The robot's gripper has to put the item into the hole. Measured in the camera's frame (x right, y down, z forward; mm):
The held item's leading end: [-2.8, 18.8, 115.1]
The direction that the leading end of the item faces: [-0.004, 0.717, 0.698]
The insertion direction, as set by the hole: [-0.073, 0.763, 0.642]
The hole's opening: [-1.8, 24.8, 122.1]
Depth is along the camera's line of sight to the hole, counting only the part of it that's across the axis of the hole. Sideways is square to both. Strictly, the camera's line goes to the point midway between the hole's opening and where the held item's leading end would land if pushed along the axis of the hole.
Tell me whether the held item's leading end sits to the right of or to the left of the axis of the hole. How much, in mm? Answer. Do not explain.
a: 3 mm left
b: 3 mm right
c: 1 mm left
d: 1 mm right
c
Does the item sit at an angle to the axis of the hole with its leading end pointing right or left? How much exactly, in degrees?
4° right
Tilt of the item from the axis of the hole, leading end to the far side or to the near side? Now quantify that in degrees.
4° to the far side
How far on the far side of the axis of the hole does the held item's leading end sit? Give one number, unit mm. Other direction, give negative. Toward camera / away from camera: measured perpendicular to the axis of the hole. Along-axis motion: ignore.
-2
